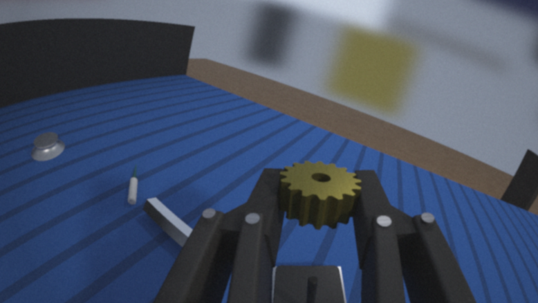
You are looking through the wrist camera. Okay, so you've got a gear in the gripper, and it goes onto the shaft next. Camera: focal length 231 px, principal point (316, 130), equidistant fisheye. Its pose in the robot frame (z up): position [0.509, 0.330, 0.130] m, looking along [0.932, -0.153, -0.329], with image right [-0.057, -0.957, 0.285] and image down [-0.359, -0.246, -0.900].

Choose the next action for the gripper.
Swing the gear's tail end 3° to the left and 6° toward the viewer, pivoting on its leading end. Move the gear 1 mm to the right and 2 mm away from the viewer. Then push it straight on.

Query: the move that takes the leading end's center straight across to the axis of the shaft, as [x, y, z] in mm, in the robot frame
[1.7, -1.3, 0.3]

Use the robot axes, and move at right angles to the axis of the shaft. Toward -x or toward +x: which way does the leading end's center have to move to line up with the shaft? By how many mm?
+x, 2 mm

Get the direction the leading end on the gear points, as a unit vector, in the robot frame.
[-0.09, -0.16, -0.98]

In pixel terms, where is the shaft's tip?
(312, 279)

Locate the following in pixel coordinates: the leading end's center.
(316, 205)

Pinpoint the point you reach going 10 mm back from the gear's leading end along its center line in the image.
(320, 183)

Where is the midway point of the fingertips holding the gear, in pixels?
(318, 188)

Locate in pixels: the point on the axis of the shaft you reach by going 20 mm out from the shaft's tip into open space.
(314, 259)

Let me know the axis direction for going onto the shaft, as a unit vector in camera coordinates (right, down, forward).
[-0.06, 0.93, 0.36]

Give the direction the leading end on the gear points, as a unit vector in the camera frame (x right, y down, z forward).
[-0.12, 0.96, 0.26]

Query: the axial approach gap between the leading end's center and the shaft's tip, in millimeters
59 mm

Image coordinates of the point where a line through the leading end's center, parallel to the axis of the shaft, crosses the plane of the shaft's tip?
(310, 281)

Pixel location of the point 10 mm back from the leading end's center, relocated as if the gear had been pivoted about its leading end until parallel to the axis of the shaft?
(318, 185)
